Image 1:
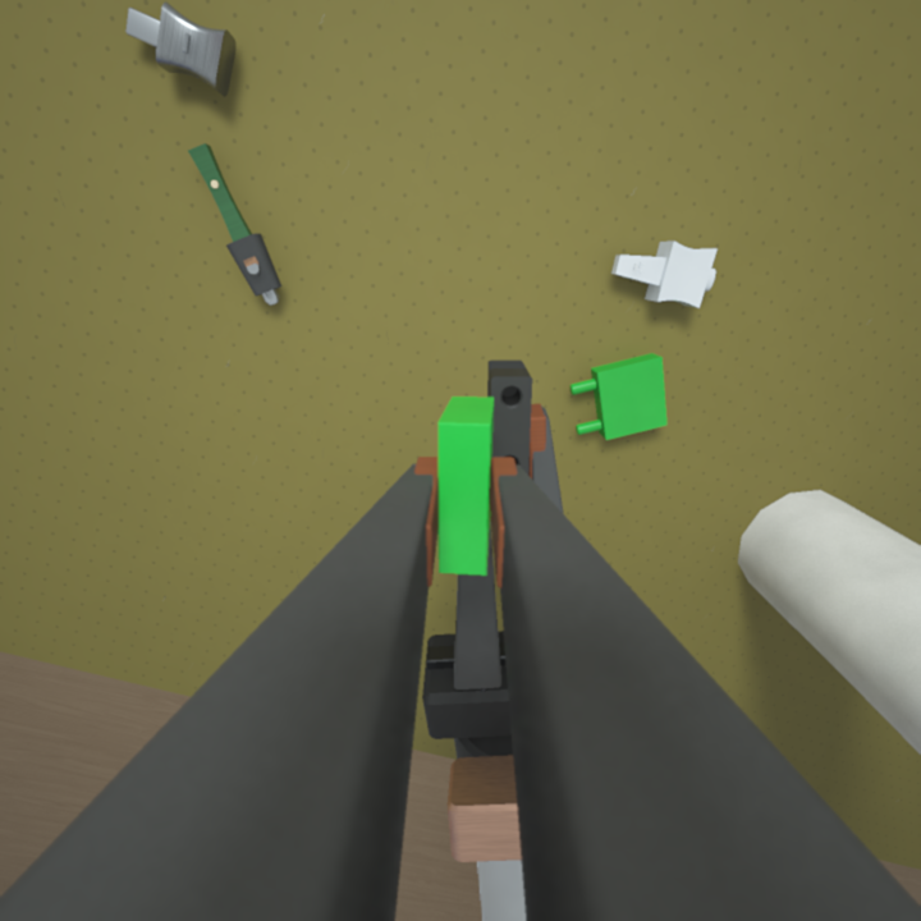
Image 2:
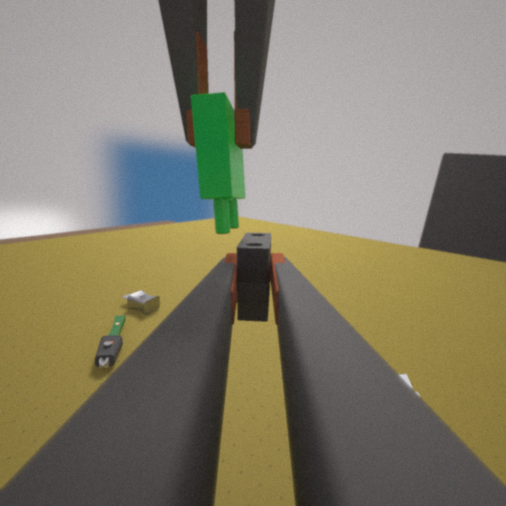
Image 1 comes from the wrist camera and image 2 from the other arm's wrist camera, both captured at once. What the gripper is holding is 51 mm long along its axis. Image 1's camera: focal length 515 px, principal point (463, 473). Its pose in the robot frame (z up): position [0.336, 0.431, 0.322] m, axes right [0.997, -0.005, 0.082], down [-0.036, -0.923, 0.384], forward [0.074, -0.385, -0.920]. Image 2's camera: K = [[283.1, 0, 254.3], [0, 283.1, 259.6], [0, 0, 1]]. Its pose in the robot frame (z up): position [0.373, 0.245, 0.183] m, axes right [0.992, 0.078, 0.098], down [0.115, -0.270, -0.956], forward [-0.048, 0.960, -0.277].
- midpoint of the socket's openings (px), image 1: (510, 432)
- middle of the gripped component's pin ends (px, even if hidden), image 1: (474, 447)
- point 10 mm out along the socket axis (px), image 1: (512, 441)
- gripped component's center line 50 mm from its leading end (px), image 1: (463, 502)
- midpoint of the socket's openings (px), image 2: (256, 239)
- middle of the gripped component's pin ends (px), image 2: (228, 230)
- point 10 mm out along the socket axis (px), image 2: (256, 218)
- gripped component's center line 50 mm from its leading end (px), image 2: (220, 112)
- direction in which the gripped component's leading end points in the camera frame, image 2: [0.05, 0.98, 0.20]
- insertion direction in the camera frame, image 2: [-0.01, 0.97, 0.26]
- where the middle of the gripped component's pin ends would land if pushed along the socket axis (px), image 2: (228, 240)
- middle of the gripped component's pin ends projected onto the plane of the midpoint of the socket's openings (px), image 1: (474, 443)

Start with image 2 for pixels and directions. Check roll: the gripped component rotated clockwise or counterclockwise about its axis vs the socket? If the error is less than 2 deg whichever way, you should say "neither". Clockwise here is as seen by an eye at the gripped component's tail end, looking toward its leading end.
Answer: neither

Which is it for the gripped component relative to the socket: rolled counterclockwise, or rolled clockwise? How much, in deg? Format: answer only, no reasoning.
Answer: clockwise, 1 deg

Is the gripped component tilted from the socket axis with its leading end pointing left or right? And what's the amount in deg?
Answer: right, 3 deg

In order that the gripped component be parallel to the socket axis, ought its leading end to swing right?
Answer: no

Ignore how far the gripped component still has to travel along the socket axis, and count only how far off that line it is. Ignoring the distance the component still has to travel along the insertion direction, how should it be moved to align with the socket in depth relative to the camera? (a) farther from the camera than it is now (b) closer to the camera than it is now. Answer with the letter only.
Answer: a

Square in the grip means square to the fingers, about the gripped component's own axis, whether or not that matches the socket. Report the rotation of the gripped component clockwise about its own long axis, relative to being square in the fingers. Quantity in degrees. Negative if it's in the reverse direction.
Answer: 0

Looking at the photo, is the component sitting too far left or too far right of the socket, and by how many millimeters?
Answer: Too far left, 13 mm

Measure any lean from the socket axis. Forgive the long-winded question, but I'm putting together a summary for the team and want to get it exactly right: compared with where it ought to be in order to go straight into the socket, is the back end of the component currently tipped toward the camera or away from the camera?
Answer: Away

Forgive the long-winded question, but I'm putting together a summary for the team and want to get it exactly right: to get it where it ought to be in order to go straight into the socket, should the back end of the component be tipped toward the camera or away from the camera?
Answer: Toward

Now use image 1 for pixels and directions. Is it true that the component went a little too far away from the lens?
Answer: Yes
